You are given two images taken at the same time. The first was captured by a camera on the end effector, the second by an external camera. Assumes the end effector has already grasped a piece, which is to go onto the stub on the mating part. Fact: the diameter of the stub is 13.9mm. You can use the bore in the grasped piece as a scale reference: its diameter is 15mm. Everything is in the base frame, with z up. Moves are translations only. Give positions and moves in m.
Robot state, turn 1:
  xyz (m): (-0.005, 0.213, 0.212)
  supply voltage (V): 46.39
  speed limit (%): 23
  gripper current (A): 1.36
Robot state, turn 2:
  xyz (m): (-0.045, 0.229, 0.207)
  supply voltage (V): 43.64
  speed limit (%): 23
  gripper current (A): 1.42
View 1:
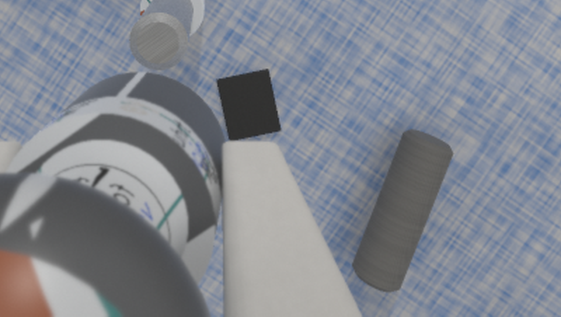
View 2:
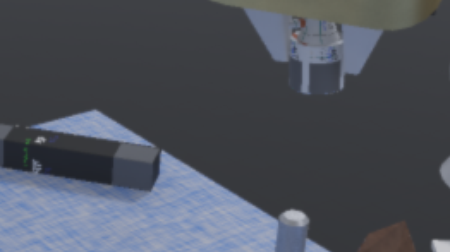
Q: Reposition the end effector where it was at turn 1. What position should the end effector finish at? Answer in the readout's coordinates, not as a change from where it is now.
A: (-0.005, 0.213, 0.212)
